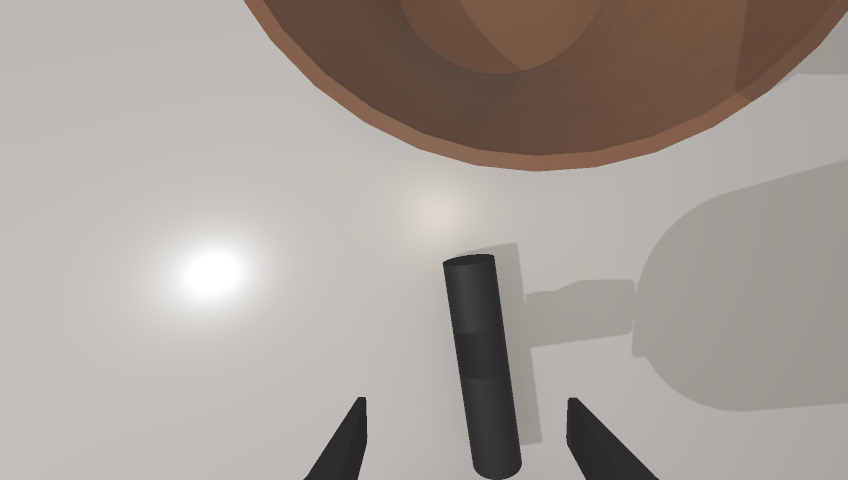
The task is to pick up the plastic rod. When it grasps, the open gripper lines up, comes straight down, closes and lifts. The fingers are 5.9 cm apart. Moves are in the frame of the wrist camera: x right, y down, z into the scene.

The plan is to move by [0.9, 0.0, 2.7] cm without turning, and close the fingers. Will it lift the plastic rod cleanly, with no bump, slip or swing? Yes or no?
No
